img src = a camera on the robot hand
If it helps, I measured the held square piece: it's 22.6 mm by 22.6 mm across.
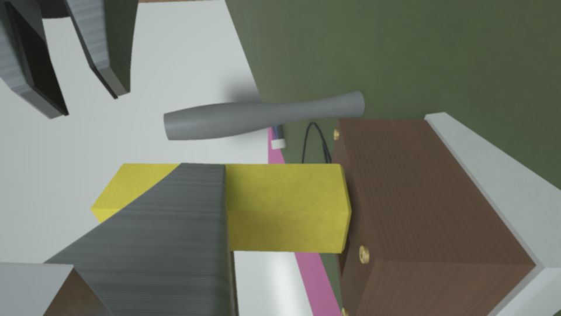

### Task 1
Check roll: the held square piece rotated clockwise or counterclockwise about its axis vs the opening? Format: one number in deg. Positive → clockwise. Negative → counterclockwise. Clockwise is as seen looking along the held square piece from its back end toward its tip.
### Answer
2

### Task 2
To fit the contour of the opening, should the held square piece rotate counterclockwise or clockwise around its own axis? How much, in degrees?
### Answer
2 degrees counterclockwise

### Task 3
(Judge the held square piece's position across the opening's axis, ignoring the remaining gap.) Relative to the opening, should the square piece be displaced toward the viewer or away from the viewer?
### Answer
Away from the viewer
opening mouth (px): (341, 237)
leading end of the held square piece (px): (343, 207)
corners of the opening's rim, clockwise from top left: (341, 196), (350, 243), (341, 278), (334, 231)
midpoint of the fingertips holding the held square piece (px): (209, 195)
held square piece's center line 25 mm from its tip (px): (275, 207)
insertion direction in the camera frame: [1.00, 0.02, -0.02]
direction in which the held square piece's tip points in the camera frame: [1.00, 0.00, -0.05]
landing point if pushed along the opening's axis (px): (349, 208)
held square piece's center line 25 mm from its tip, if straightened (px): (275, 206)
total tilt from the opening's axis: 2 degrees
